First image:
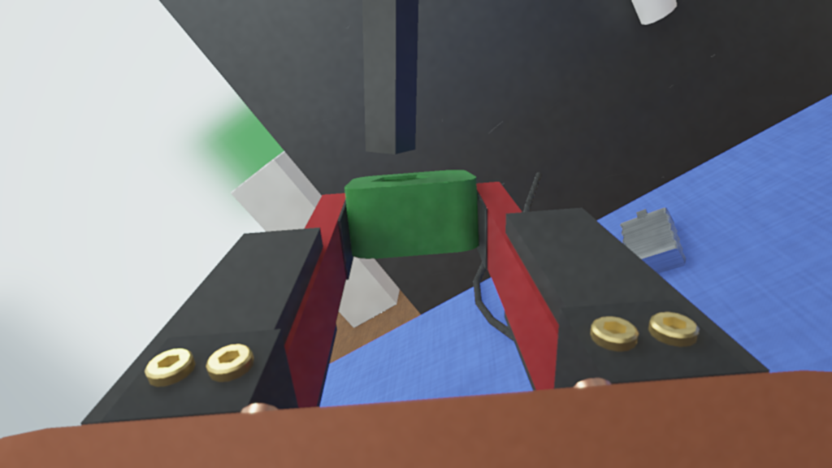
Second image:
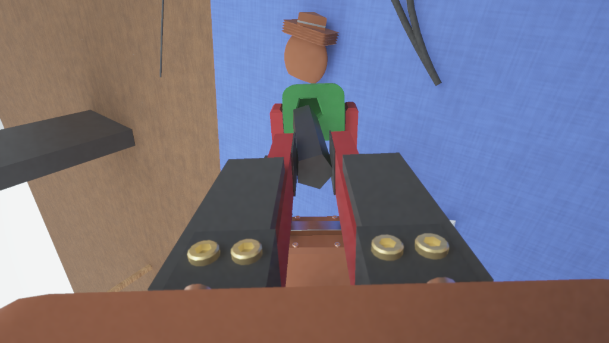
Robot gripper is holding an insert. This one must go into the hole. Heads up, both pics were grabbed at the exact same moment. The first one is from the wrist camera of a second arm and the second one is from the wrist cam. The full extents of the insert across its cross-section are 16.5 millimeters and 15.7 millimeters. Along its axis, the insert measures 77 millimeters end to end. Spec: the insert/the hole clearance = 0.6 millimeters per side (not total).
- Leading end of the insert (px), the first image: (389, 148)
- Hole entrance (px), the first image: (400, 178)
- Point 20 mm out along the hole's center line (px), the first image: (395, 117)
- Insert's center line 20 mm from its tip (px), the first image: (389, 84)
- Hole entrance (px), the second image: (308, 110)
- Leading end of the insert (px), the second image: (304, 117)
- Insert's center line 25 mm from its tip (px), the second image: (306, 130)
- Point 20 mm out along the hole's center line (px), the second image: (307, 114)
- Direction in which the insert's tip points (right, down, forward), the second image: [-0.06, -0.45, 0.89]
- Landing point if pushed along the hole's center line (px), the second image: (304, 115)
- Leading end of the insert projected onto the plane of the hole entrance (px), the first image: (391, 179)
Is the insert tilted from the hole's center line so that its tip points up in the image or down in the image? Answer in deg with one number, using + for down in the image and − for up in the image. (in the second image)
-9.2
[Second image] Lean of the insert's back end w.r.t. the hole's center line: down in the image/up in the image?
Down
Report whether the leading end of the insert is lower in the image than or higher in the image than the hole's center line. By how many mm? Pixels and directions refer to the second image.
3.3 mm lower
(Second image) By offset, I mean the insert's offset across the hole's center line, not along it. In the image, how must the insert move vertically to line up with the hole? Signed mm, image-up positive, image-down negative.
+3.3 mm
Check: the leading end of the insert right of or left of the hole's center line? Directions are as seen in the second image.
Left
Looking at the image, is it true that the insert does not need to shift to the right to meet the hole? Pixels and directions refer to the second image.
No
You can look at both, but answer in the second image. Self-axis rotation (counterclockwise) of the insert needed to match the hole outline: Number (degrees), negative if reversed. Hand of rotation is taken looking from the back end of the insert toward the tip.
-13.6
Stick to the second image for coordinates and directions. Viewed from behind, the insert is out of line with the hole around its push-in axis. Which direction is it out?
Counterclockwise
